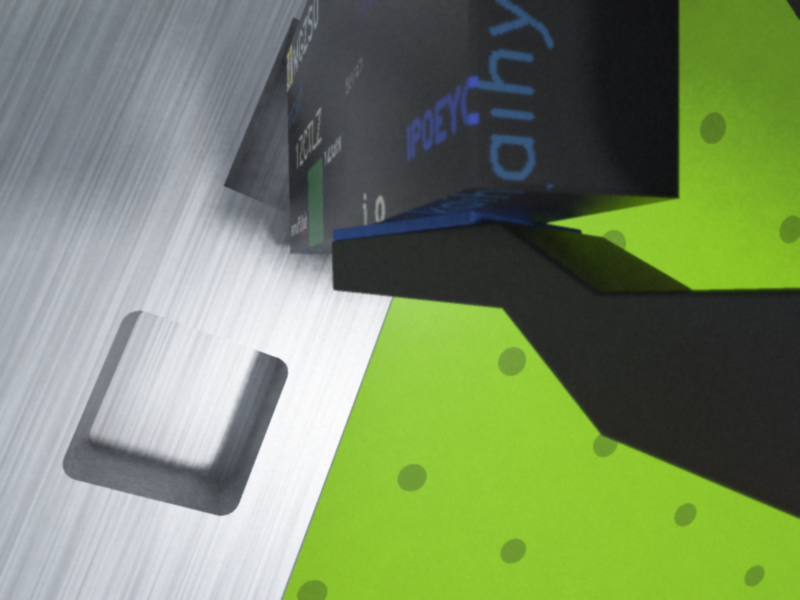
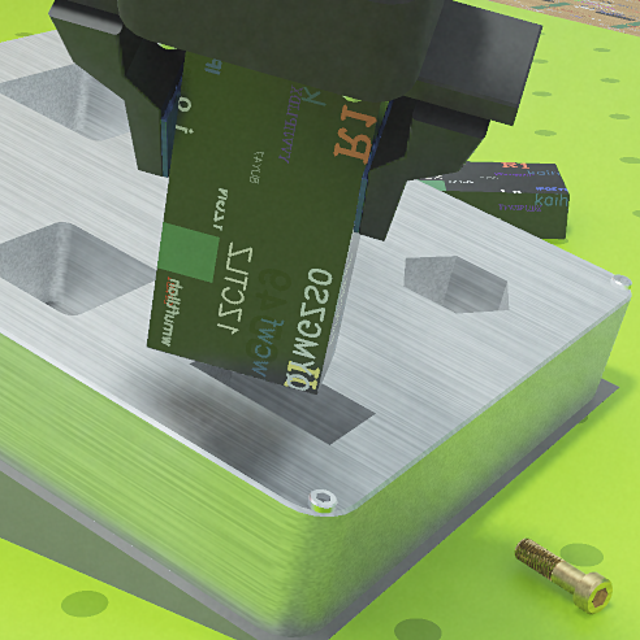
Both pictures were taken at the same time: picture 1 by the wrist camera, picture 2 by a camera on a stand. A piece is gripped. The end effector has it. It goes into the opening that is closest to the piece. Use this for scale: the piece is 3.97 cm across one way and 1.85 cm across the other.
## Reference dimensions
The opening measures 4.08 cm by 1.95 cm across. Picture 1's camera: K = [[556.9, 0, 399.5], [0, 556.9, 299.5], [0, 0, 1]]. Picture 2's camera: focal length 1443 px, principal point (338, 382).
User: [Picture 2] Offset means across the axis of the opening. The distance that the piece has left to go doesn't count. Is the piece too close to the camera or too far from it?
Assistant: Too close

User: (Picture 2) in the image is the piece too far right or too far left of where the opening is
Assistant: too far left

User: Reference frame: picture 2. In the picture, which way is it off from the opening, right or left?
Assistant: left

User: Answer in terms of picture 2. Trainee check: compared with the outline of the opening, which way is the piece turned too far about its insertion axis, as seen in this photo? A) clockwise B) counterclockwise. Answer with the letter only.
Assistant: B

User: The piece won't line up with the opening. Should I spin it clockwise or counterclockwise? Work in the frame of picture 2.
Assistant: Spin it 22° clockwise.

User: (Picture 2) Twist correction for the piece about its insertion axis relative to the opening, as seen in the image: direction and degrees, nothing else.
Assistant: clockwise 22°
